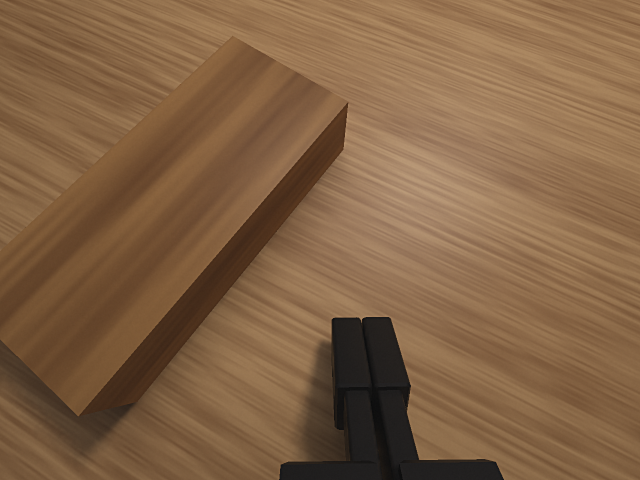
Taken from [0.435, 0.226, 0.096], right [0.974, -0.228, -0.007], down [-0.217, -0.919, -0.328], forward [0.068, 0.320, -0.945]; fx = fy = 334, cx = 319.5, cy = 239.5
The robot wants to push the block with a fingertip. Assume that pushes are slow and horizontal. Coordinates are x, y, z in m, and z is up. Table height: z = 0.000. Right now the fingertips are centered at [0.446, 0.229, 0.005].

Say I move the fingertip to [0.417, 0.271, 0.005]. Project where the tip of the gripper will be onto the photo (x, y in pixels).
[228, 216]

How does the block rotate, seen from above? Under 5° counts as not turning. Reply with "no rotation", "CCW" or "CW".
CCW

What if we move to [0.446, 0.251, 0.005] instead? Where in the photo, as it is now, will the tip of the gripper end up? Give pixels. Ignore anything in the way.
[339, 257]
